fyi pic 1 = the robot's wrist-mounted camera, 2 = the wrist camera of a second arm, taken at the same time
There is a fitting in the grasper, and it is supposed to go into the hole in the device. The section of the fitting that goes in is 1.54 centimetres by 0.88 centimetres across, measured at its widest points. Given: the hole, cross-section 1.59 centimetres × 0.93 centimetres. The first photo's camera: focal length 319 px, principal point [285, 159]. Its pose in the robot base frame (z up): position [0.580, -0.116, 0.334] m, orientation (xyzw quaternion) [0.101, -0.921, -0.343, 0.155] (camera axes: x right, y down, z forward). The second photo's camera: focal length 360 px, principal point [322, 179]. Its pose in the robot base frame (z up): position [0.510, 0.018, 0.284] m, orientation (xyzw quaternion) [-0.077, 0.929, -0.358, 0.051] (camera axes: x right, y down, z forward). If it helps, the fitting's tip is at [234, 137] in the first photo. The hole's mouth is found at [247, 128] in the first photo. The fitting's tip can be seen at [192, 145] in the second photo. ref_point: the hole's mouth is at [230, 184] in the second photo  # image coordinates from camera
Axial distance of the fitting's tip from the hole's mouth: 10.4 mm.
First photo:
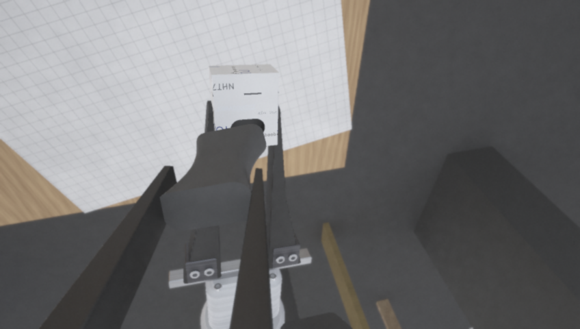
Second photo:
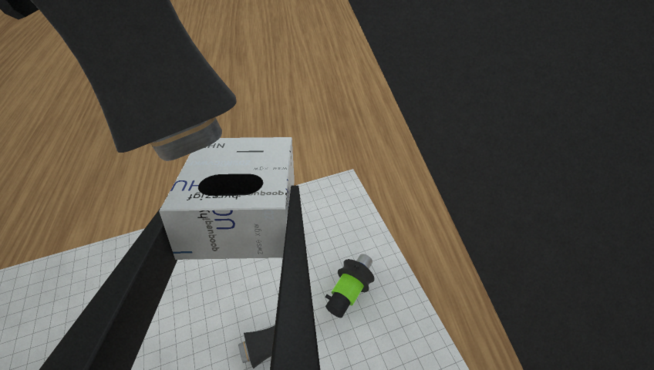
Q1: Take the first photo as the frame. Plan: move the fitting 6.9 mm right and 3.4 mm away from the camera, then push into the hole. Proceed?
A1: Not yet. Tilt the fitting's rear end 16.1 degrees right and 5.8 degrees away from the camera, pivoting on its tip. Twist it 14.1 degrees clockwise, as seen from its rear end. Then make that move, and guide it straight in.
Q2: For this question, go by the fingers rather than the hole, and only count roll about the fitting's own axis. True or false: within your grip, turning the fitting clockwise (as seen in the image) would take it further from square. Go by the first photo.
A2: False
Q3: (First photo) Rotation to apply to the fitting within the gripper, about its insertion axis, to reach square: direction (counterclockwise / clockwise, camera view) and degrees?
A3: clockwise, 13.2°
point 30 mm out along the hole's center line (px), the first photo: [262, 160]
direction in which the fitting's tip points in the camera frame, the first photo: [0.02, -0.48, 0.88]
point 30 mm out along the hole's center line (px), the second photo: [209, 61]
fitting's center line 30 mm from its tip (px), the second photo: [114, 11]
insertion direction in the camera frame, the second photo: [0.00, 0.82, 0.57]
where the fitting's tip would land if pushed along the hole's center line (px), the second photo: [201, 182]
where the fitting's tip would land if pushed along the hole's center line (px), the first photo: [230, 127]
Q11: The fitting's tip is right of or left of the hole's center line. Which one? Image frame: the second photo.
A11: left
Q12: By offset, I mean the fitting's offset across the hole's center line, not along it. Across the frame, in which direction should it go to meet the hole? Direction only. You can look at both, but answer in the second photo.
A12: right
